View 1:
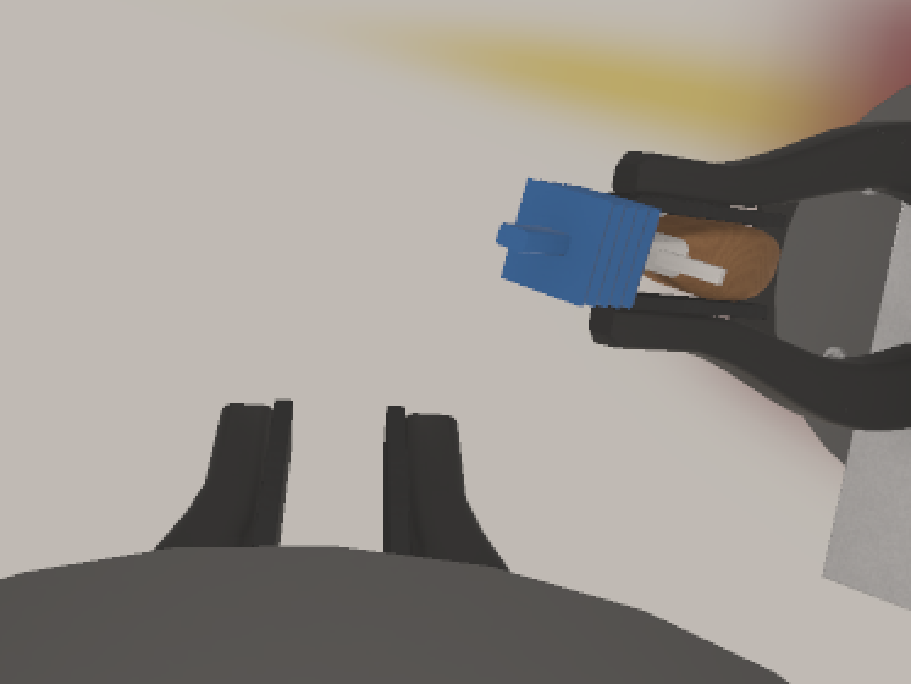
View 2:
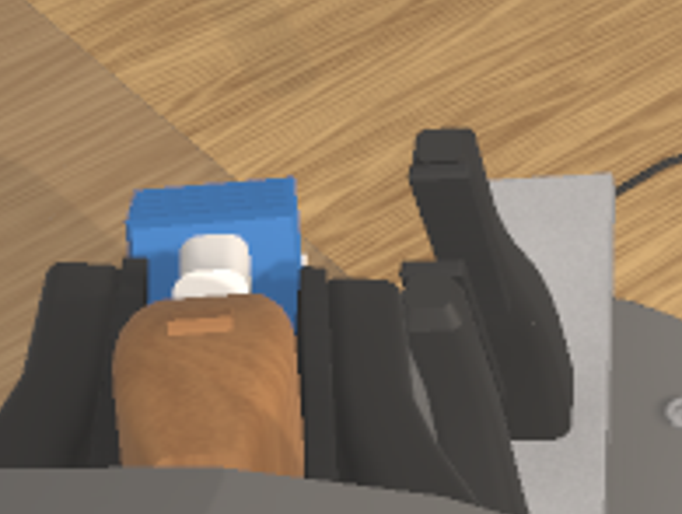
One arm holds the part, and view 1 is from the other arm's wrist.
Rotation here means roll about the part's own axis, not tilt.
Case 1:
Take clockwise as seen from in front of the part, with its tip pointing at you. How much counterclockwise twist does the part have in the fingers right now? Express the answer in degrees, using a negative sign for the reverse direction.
-8
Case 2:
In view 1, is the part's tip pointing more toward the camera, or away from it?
toward
